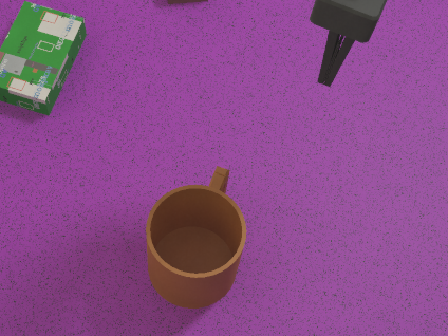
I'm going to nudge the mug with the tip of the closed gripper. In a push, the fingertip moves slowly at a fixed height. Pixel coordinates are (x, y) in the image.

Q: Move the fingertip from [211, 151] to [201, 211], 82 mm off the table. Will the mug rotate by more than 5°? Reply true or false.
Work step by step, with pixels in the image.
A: In the image, it goes mostly down.
The center of mass is at [196, 245]. Projected to the push's height, it's at [198, 225].
The push's line passes through the center of mass.
Pushing down, through the center of mass, slides it with almost no turn.
Answer: false
